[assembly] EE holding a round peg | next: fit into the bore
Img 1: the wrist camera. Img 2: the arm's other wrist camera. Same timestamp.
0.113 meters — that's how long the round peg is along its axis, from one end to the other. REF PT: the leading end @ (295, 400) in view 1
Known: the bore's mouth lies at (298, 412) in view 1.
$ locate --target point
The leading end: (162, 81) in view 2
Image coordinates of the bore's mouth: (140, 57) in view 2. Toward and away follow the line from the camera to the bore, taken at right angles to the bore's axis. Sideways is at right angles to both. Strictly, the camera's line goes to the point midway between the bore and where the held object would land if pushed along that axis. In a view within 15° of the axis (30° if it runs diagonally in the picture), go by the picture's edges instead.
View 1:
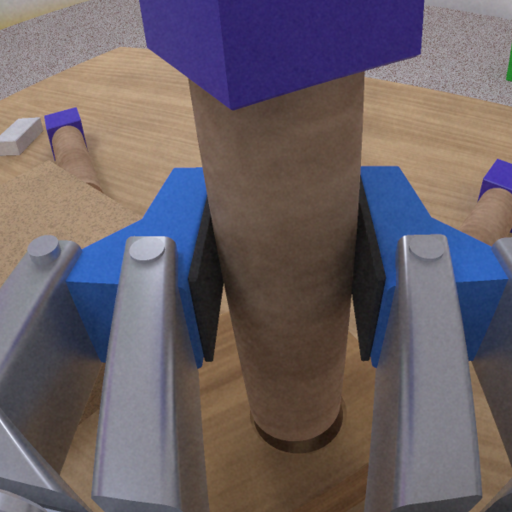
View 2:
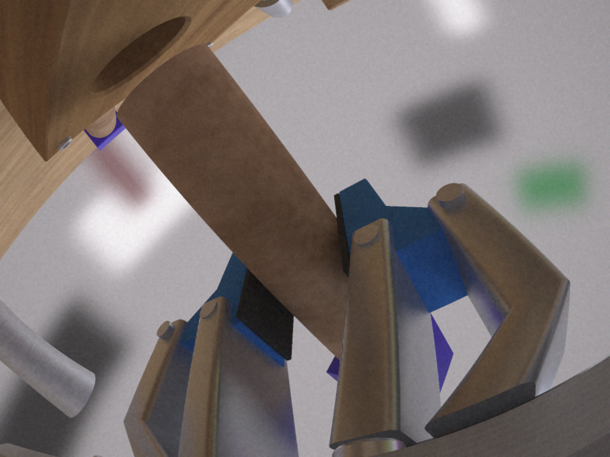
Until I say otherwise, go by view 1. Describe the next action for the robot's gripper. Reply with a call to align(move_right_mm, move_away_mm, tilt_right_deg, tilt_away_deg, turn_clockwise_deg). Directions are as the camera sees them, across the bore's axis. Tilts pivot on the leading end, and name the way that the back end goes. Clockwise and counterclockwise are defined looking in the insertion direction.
align(0.9, 0.6, 2, 3, 0)
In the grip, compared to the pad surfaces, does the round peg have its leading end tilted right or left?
right
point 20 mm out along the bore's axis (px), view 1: (300, 369)
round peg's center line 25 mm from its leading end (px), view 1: (292, 343)
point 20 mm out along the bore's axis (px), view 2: (198, 133)
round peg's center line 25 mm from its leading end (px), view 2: (238, 177)
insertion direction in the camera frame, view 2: [-0.54, -0.71, -0.46]
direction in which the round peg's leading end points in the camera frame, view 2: [-0.56, -0.72, -0.41]
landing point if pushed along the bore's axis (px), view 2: (142, 54)
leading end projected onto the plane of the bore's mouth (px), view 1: (294, 414)
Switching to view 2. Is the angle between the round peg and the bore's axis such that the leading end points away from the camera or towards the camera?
away
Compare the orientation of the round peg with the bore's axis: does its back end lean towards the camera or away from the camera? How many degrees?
3.6 degrees towards
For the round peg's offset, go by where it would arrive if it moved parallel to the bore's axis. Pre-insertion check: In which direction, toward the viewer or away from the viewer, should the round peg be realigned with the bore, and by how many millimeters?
Away from the viewer, 1 mm
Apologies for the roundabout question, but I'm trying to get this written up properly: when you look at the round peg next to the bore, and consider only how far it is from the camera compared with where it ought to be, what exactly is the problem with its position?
It's too close to the camera
